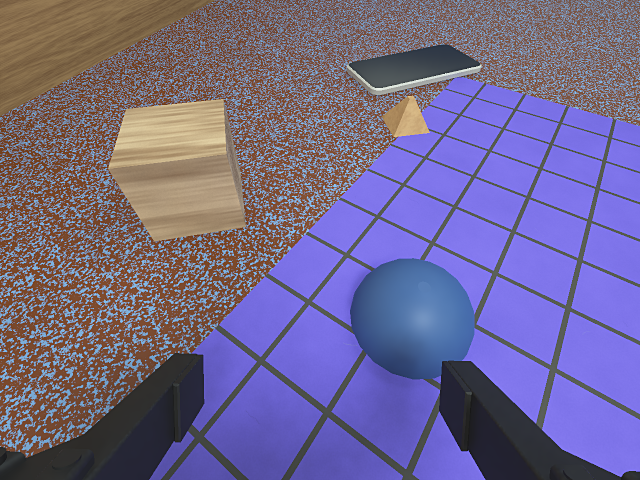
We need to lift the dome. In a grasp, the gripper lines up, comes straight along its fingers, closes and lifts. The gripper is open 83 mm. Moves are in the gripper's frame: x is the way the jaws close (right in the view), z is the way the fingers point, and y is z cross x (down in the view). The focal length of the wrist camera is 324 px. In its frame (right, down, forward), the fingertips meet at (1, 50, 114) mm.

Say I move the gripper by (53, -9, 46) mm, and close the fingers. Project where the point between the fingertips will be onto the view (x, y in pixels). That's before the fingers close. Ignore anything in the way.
(432, 317)

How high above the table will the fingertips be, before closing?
32 mm

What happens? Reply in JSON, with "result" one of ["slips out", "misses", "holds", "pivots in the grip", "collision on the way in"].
{"result": "slips out"}
